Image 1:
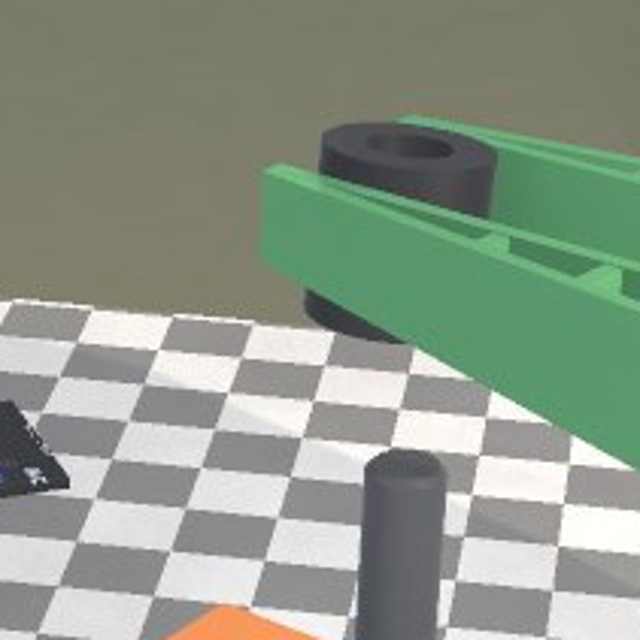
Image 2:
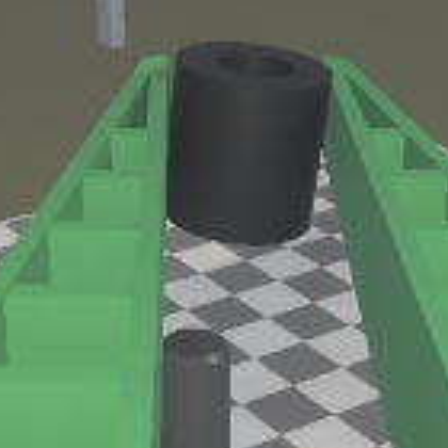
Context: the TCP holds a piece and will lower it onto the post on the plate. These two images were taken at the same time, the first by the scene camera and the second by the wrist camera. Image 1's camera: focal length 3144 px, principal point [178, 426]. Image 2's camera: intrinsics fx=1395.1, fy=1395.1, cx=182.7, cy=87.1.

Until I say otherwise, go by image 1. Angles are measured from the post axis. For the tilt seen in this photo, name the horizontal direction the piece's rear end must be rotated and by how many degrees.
Left, 3°
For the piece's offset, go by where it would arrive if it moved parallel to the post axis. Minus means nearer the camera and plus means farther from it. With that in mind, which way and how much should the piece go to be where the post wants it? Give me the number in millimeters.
-8.3 mm
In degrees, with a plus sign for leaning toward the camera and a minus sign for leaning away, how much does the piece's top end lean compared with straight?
-6°
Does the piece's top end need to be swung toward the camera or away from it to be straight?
The top end needs to be swung toward the camera.
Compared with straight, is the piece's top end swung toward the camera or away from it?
The top end is swung away from the camera.
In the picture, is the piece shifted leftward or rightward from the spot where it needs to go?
It's shifted leftward.
